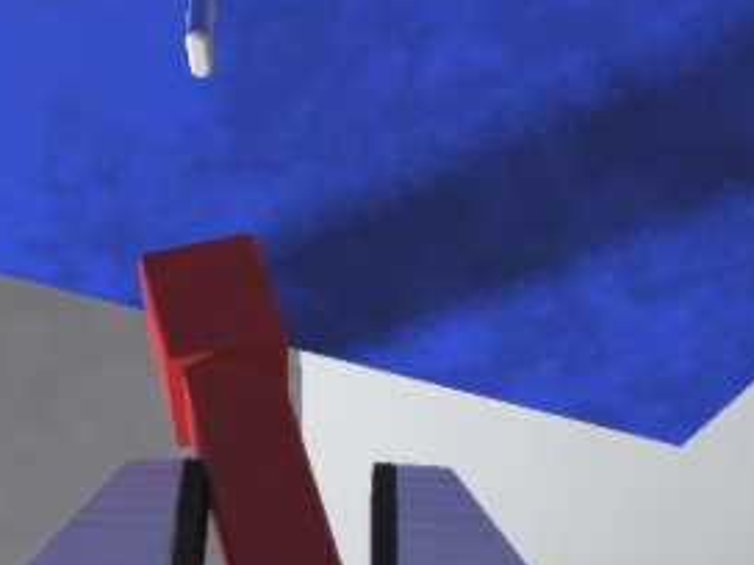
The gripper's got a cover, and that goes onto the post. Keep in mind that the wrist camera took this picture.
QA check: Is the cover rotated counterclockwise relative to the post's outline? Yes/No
No
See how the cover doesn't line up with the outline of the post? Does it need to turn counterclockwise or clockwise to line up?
counterclockwise
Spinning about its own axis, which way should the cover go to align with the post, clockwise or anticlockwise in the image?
It should go anticlockwise.
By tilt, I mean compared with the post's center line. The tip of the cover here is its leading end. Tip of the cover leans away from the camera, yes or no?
No
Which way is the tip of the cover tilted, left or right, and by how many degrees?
Left, 15 degrees
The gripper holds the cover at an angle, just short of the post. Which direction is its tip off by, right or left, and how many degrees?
Left, 15 degrees
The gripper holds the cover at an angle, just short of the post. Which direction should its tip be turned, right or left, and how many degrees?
Right, 15 degrees
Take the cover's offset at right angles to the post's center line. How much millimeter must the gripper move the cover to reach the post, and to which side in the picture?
1 mm to the left
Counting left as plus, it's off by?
-1 mm
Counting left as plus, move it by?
1 mm
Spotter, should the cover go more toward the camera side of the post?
Yes
